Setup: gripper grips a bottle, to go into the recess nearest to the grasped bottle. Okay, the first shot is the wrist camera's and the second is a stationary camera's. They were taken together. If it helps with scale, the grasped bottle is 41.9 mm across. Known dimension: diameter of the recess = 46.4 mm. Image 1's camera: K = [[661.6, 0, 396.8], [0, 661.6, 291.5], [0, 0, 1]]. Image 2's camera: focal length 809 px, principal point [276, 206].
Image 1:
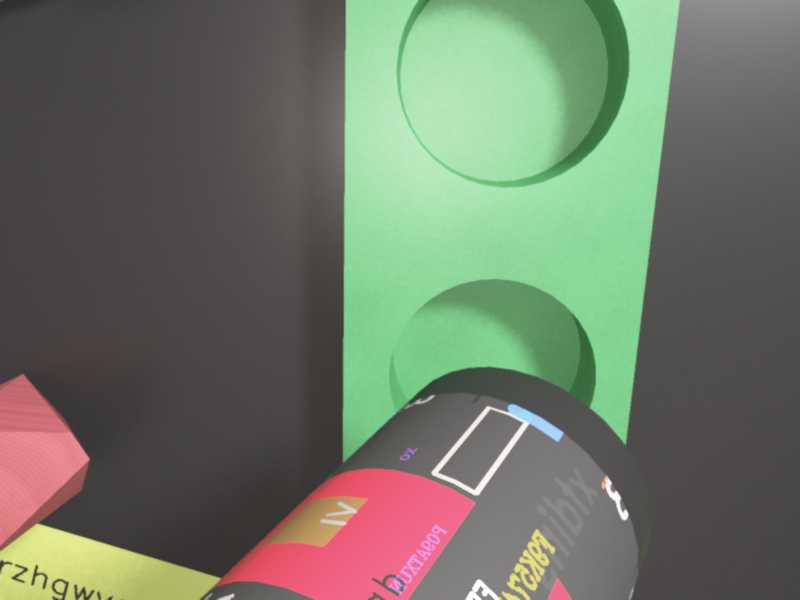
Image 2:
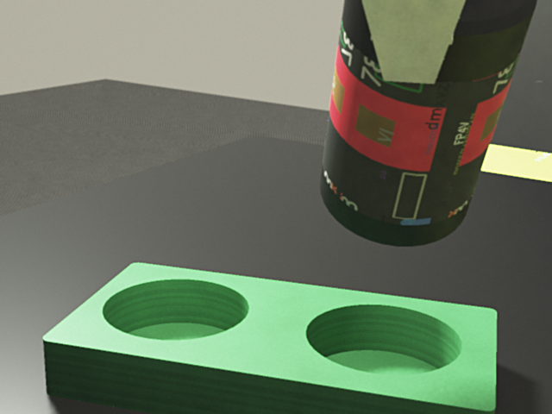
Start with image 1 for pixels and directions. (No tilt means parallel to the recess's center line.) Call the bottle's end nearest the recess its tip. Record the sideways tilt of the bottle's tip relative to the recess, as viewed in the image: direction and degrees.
Right, 29.3°
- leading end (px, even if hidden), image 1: [517, 479]
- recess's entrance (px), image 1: [491, 379]
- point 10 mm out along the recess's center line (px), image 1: [495, 397]
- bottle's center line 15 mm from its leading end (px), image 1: [478, 539]
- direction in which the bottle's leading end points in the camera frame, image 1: [0.51, -0.34, 0.79]
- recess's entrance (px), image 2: [383, 336]
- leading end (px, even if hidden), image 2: [392, 194]
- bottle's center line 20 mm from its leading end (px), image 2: [404, 142]
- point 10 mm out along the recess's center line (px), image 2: [385, 305]
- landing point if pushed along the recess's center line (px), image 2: [382, 335]
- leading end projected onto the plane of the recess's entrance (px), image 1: [492, 378]
